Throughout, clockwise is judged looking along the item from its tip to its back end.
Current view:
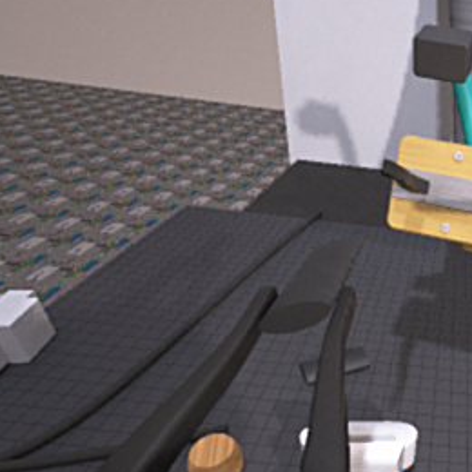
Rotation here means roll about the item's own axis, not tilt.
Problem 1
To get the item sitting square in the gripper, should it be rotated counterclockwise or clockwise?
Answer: Counterclockwise
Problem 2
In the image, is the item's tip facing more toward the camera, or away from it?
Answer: Away
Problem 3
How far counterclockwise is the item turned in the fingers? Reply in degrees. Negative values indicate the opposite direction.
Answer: -19
